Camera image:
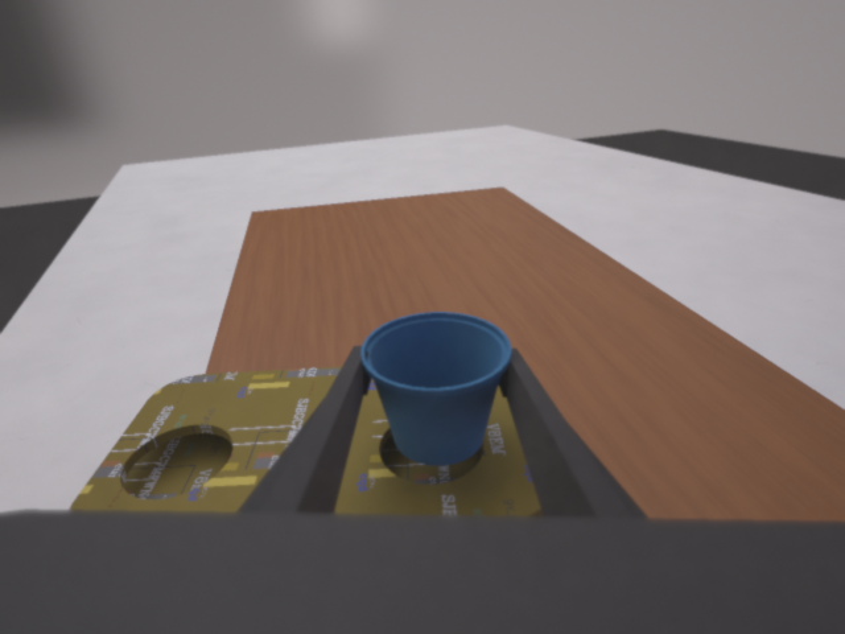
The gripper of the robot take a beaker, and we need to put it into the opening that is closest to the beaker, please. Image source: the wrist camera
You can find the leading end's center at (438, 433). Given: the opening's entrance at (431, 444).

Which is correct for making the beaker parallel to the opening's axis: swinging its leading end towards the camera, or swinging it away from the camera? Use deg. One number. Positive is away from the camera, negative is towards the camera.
0
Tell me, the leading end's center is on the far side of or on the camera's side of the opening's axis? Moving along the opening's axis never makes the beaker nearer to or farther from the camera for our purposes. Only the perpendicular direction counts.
Far side
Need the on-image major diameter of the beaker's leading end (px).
89 px
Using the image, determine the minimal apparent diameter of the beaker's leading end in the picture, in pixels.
59 px
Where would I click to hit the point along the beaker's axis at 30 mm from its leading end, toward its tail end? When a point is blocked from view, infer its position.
(435, 356)
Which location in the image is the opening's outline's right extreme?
(483, 442)
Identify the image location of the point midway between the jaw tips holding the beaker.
(434, 359)
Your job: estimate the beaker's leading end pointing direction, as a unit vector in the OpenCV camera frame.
[0.04, 0.88, 0.47]
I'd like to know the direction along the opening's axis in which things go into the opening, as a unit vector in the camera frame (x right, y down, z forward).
[0.04, 0.88, 0.47]
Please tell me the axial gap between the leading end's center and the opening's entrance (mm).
2.6 mm
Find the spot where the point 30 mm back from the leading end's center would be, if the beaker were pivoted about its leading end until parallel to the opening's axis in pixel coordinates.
(435, 356)
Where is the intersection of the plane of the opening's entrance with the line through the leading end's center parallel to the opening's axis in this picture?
(439, 439)
